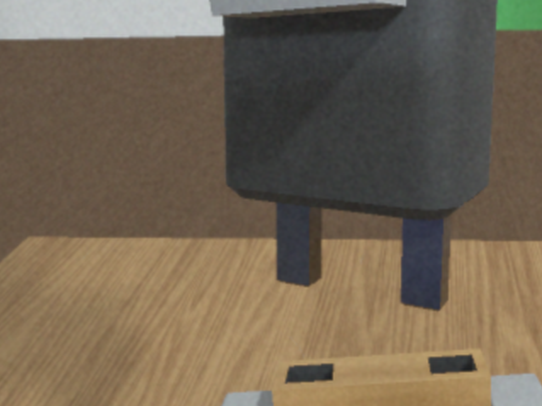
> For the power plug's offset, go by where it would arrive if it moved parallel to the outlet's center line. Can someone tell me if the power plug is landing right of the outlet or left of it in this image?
It's landing left of it.
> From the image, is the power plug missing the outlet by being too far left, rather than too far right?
Yes
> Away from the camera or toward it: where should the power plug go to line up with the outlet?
Toward it
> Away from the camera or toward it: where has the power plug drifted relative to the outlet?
Away from it
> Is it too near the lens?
No
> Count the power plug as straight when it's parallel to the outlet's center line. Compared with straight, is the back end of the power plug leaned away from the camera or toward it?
Away from the camera
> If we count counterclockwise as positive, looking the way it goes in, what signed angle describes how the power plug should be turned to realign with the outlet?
25.0°
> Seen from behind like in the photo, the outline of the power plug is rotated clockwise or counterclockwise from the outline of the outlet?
clockwise
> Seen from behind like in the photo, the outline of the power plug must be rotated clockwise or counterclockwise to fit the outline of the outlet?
counterclockwise
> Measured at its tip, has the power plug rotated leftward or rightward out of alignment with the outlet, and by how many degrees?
Leftward, 4.0°
